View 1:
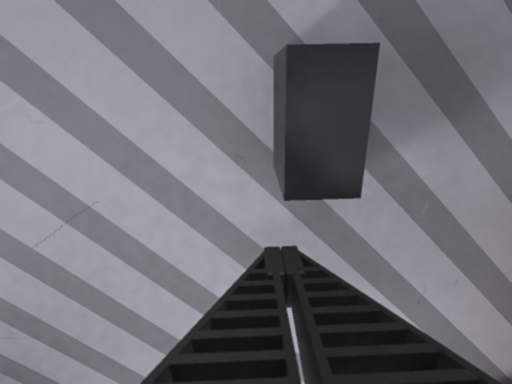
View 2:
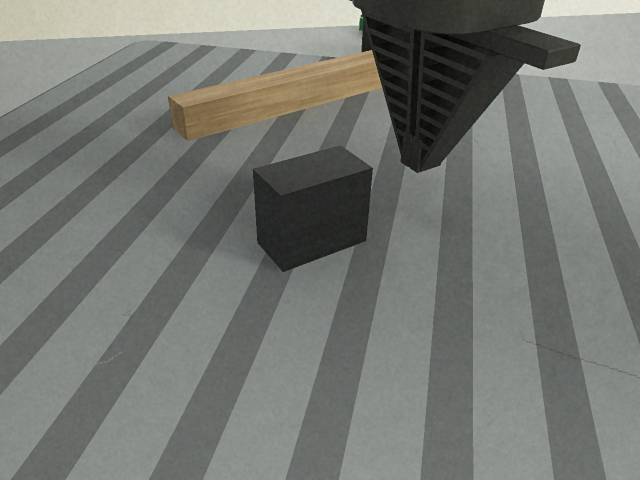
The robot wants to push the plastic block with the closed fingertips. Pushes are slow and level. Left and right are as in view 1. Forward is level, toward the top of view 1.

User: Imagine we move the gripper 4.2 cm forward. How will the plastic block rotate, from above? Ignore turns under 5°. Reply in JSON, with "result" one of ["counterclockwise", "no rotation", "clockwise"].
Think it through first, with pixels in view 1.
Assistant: The push goes from [280, 262] to [284, 151].
In view 1, it goes mostly up.
The center of mass is at [313, 120]. Projected to the push's height, it's at [323, 126].
The push's line passes left of the center of mass.
Pushing up, left of the center of mass, turns it clockwise.
Answer: {"result": "clockwise"}
